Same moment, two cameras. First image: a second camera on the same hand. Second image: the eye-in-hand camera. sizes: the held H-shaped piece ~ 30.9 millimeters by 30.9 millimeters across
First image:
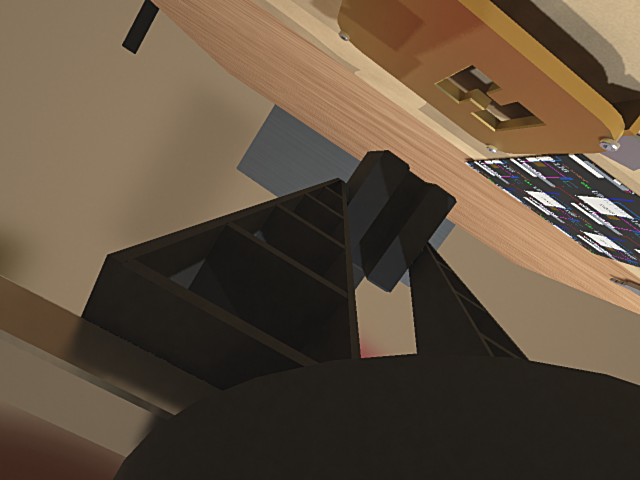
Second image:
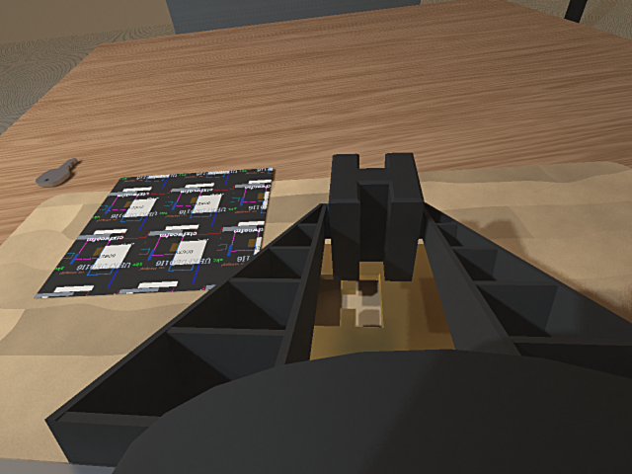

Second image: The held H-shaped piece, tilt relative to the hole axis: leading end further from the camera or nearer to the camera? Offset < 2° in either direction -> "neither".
neither

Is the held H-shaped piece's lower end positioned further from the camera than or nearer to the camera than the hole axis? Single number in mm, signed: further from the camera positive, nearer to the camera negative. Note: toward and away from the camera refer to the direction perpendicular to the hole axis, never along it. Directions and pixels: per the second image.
-5.6
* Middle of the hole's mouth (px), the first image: [484, 102]
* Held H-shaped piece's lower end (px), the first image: [409, 172]
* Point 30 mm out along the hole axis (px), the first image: [437, 169]
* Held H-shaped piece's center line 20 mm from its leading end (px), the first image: [379, 216]
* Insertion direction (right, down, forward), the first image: [0.55, -0.82, -0.16]
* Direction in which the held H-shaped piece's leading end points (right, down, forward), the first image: [0.55, -0.82, -0.16]
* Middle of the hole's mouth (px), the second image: [348, 298]
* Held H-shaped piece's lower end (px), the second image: [370, 255]
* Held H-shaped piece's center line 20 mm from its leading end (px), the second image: [372, 219]
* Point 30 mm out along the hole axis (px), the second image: [347, 257]
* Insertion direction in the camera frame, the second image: [0.07, 0.74, 0.67]
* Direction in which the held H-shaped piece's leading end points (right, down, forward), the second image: [0.07, 0.74, 0.67]
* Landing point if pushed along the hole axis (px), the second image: [368, 307]
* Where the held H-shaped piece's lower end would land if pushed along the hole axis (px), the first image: [471, 83]

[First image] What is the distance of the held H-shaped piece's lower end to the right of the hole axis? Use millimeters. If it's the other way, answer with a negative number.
-8.1

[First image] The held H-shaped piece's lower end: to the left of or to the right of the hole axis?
Left
